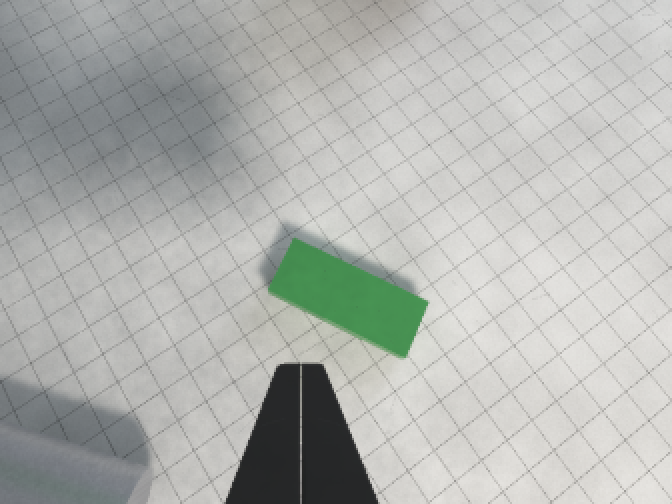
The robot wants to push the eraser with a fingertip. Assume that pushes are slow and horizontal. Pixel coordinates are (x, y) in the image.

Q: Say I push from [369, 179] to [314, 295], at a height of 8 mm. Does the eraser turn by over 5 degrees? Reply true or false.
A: true
